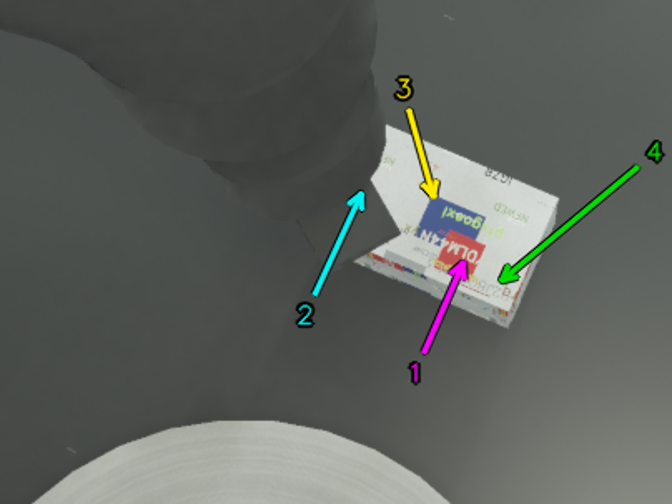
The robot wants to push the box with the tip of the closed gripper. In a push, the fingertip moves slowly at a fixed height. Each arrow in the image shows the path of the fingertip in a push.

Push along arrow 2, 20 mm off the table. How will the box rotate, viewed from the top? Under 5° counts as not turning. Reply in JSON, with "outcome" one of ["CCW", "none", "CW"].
{"outcome": "CW"}
